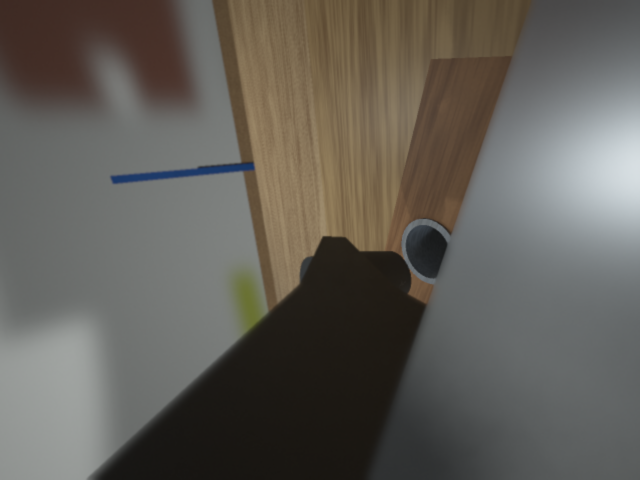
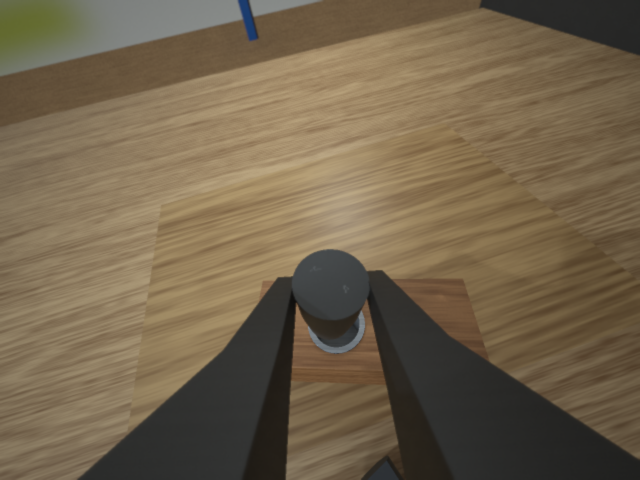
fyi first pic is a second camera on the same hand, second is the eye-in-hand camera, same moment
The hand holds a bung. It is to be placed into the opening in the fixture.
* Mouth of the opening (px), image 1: (426, 251)
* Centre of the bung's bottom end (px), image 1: (392, 274)
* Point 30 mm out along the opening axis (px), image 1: (368, 270)
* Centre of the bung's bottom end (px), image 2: (329, 316)
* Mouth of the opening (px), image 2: (336, 322)
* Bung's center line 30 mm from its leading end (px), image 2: (330, 285)
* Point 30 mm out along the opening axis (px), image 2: (330, 299)
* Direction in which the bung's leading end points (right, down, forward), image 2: [0.02, 0.59, 0.81]
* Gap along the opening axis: 22.0 mm
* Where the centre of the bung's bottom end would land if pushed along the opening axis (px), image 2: (333, 331)
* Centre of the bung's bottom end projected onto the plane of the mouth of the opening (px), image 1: (433, 260)
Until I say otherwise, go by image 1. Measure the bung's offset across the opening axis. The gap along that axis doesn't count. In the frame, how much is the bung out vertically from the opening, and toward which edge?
4.3 mm, toward the bottom edge
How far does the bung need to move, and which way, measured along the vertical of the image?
4.3 mm toward the top
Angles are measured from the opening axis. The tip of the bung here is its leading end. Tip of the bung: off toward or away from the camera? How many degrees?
Away, 4.3°
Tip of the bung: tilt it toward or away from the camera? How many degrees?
Toward, 4.3°
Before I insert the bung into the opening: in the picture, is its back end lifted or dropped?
Lifted
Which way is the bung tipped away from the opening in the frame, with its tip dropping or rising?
dropping
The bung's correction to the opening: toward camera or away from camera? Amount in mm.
Away from camera, 1.9 mm.
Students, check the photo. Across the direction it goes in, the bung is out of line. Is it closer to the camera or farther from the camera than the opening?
Closer
